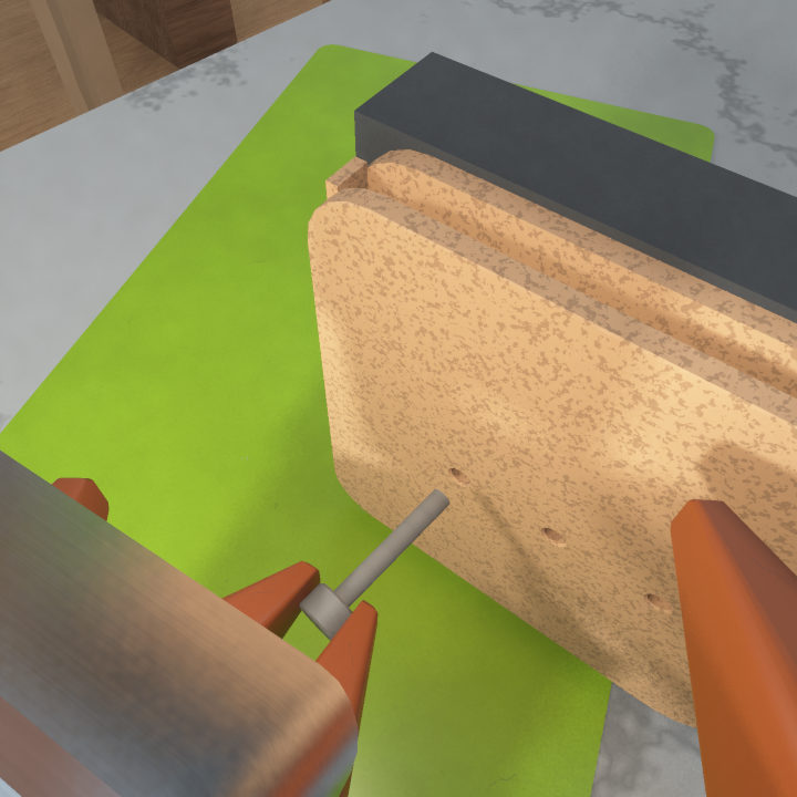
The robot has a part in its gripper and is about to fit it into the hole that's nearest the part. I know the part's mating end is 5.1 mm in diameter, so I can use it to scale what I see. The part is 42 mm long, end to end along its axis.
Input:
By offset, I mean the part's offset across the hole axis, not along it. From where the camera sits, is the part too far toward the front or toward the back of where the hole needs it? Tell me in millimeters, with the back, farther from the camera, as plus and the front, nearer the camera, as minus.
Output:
-2.4 mm
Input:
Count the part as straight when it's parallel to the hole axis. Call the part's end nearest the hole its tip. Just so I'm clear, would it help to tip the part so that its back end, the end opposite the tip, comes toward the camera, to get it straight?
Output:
Yes
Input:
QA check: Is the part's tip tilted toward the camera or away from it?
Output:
The tip is tilted 6° toward the camera.
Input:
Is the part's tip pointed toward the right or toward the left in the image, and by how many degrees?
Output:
Toward the right, 7°
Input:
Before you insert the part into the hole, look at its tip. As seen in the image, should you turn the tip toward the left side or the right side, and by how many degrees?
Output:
The left side, 7 degrees
